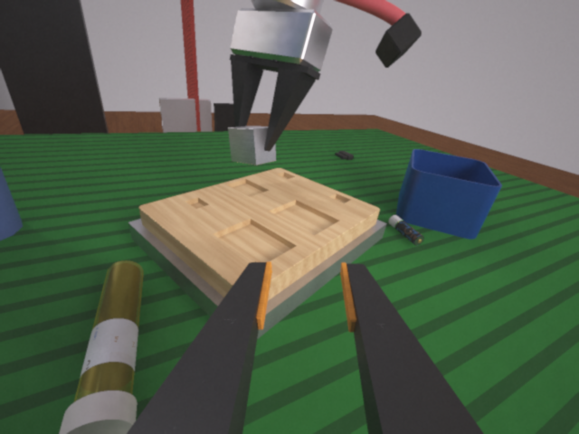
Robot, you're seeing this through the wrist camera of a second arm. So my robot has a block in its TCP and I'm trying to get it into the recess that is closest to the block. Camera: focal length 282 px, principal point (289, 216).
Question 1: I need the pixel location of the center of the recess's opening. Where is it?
(247, 187)
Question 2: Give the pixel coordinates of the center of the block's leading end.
(253, 161)
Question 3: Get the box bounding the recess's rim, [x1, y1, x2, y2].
[226, 178, 269, 196]
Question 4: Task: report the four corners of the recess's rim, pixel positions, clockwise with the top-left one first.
(226, 184), (245, 178), (269, 190), (249, 196)
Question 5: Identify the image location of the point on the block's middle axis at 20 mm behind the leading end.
(252, 142)
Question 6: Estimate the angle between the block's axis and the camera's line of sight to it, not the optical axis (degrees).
80
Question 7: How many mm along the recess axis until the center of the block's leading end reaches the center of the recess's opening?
34.8 mm
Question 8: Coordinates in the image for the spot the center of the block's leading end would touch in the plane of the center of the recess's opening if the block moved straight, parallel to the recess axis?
(252, 189)
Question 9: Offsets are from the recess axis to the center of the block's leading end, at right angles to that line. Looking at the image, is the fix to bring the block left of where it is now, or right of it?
The fix is to bring it left.
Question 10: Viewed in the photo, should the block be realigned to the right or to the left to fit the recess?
Left
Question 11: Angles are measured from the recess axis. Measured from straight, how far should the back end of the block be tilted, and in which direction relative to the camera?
9°, toward the camera
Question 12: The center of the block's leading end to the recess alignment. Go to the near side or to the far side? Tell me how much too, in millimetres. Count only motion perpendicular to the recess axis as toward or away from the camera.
Can't tell exactly from this view: somewhere between 3.0 mm to the near side and 10.0 mm to the far side. A closer look or another angle would help.
